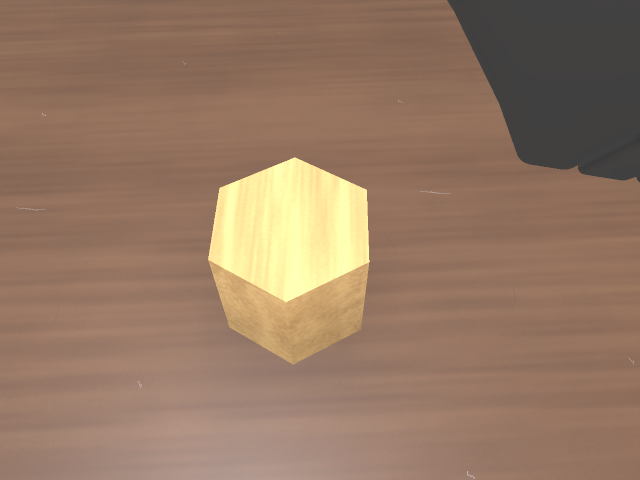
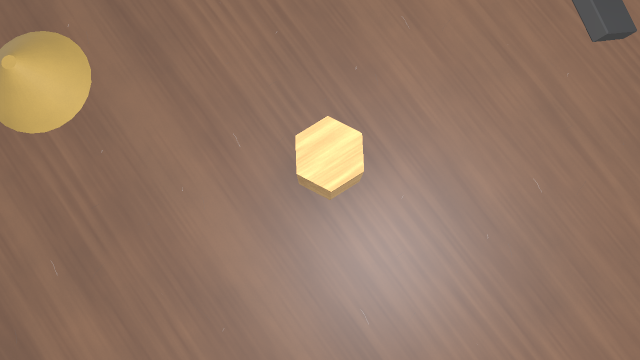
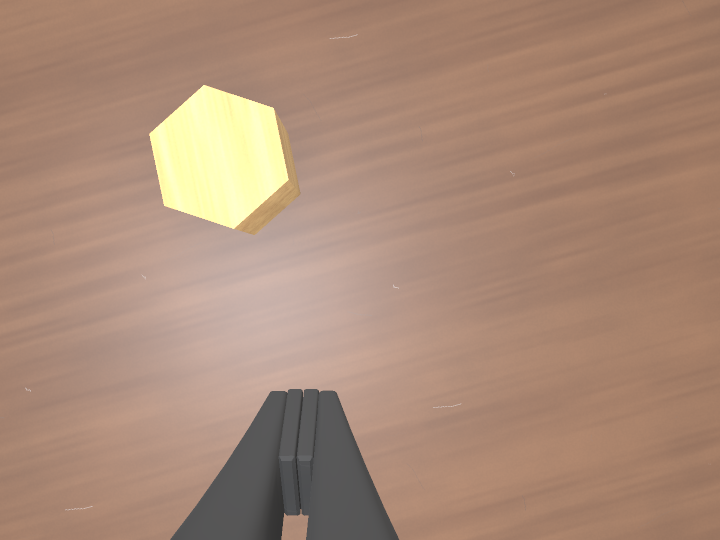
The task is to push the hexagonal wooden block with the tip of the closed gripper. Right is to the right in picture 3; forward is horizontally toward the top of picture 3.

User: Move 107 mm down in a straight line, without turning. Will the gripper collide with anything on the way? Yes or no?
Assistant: No
